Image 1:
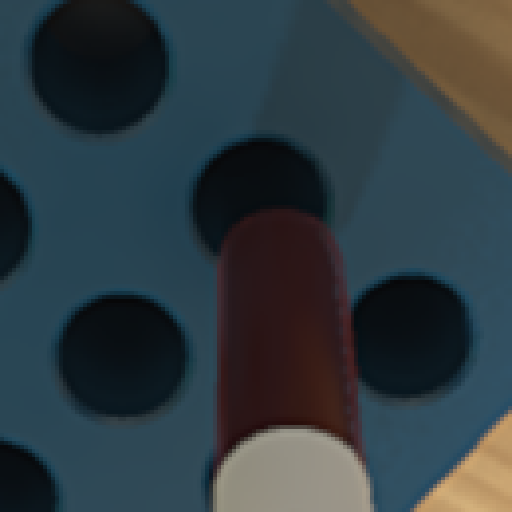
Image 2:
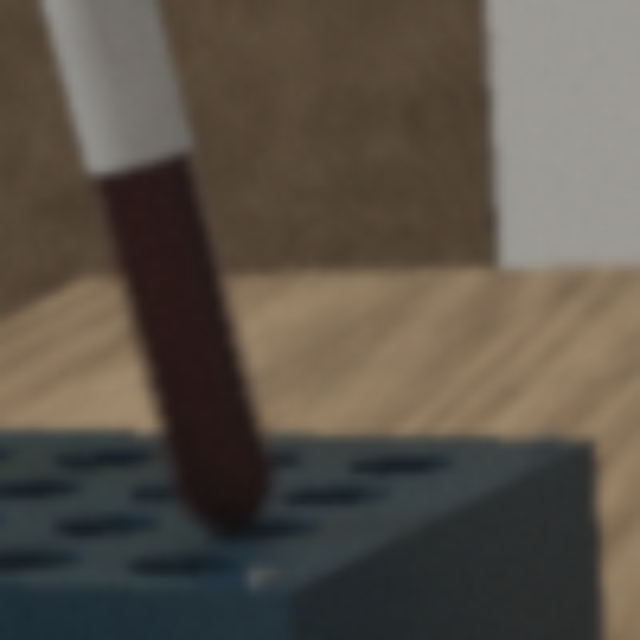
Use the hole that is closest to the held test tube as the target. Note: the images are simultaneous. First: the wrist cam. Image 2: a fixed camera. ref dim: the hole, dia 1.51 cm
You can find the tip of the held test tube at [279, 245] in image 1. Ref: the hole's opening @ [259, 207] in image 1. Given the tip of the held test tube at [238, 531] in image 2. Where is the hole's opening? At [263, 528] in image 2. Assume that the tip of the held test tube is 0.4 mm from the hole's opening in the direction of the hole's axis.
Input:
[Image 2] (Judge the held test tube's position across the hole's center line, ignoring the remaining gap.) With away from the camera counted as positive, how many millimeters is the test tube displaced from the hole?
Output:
-3 mm
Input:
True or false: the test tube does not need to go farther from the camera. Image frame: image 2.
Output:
False
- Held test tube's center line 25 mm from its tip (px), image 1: [284, 354]
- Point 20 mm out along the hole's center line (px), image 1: [274, 256]
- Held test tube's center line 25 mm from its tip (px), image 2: [190, 350]
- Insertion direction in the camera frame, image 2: [0.05, 0.98, 0.18]
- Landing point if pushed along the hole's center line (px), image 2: [238, 534]
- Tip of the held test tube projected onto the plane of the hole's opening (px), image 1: [278, 244]
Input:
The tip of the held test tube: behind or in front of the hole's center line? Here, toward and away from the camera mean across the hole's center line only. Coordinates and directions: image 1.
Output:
Behind
